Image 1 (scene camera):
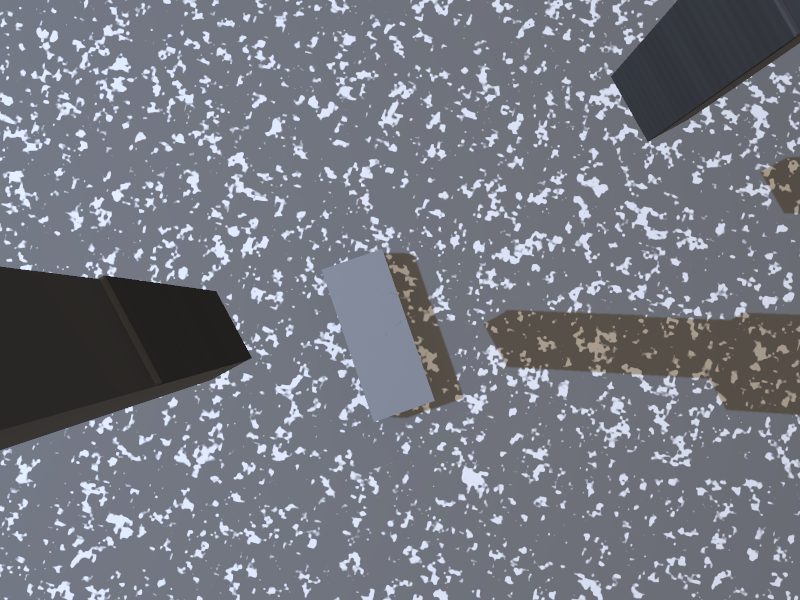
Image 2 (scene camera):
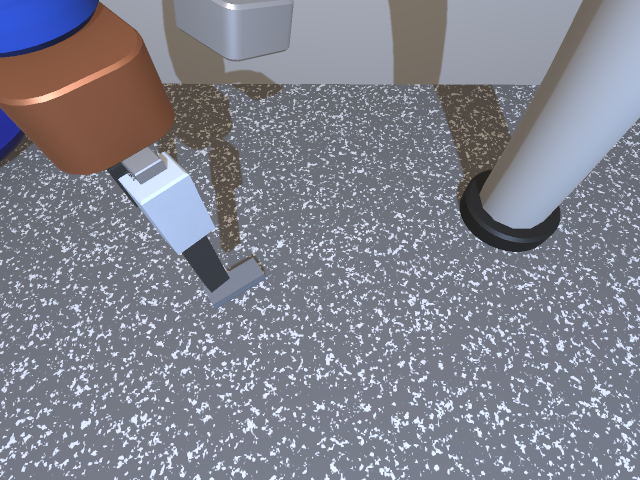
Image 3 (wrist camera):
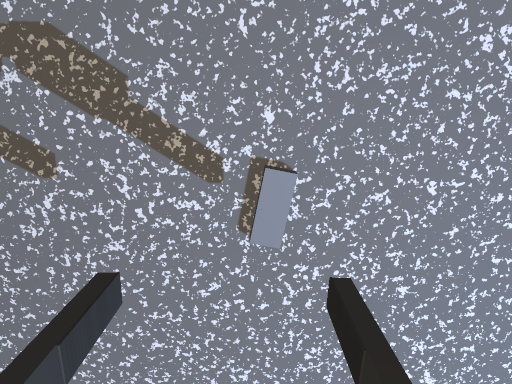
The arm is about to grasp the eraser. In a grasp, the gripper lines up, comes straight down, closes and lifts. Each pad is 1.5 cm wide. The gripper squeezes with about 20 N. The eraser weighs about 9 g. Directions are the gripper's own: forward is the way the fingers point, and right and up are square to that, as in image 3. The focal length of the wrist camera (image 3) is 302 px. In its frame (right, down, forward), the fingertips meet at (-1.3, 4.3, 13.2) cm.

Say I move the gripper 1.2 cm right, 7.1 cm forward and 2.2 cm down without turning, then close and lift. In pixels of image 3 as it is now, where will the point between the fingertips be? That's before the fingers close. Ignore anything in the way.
(251, 258)

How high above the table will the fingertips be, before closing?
0.4 cm

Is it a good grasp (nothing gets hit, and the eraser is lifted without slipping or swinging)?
No.
